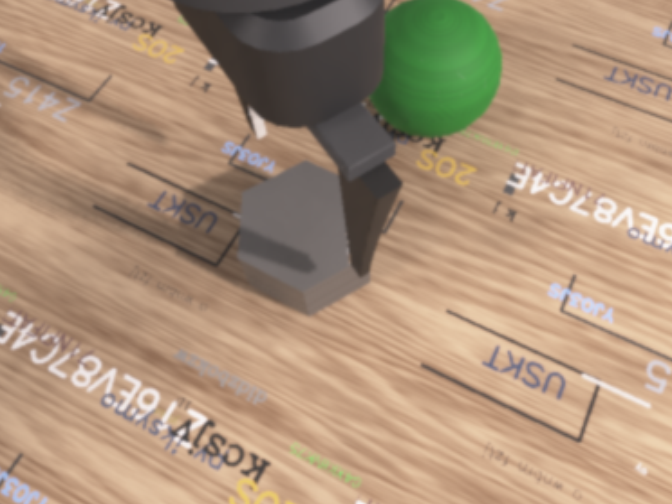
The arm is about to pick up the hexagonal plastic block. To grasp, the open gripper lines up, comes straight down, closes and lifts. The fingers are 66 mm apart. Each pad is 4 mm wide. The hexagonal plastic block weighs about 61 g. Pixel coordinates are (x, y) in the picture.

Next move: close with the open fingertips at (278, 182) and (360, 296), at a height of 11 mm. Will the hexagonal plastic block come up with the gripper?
Yes
